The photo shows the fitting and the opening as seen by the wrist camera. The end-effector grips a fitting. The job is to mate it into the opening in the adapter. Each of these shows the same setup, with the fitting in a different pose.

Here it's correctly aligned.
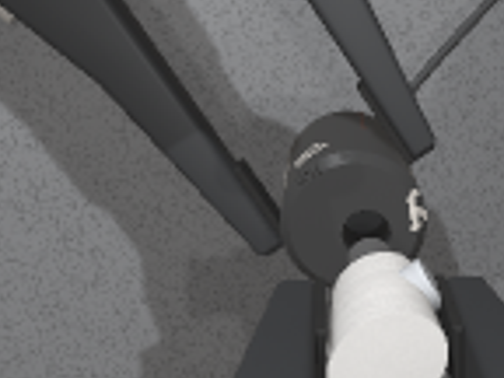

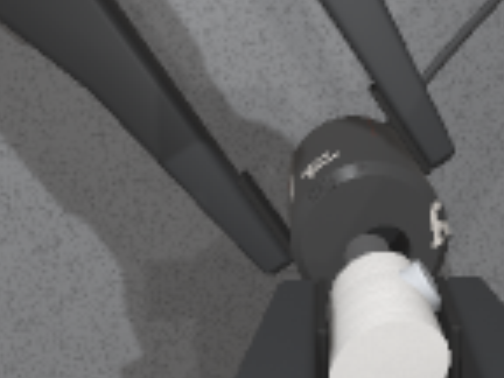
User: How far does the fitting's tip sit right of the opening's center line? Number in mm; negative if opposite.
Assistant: -3.4
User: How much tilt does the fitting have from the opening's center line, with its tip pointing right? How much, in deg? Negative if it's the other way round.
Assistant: 2
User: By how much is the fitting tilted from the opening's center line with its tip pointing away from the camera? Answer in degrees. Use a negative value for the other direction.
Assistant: -2
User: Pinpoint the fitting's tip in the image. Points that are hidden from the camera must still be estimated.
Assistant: (367, 254)
